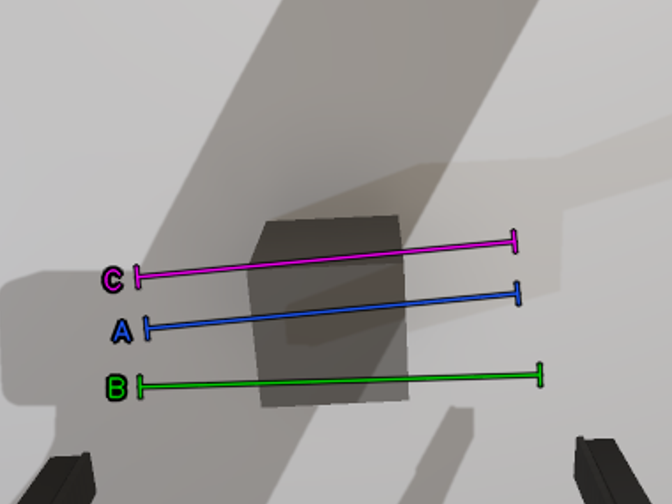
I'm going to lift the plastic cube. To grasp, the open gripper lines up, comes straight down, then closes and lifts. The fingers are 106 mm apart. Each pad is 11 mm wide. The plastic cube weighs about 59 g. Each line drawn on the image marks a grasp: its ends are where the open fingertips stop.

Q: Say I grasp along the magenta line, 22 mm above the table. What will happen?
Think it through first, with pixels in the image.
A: Open fingertips: (137, 277) and (514, 241)
Way in: clear.
The fingers overlap it by 19 mm from their tips.
Width at the pads: 40 mm
Once gripped, the pads press on it head-on.
Weight: about 59 g
Center of mass: (333, 305), 17 mm horizontally from the middle of where it's gripped
The pads can hold that.
Answer: It's held firmly, and lifts cleanly.
